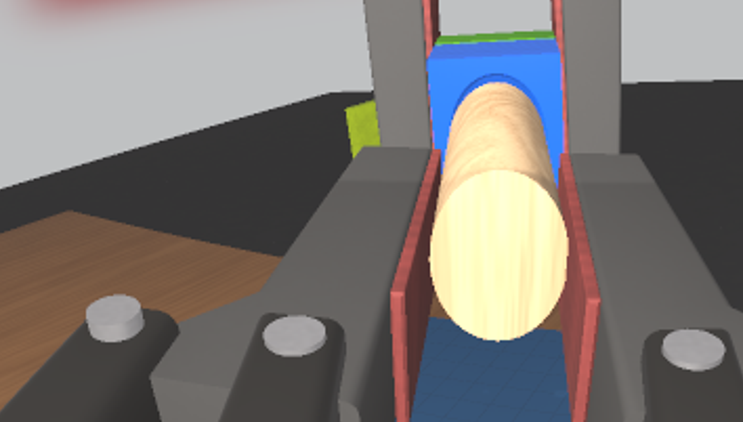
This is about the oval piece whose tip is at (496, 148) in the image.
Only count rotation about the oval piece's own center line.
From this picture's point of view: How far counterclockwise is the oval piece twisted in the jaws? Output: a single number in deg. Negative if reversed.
1
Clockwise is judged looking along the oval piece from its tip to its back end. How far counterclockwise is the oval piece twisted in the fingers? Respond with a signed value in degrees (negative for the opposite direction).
-1
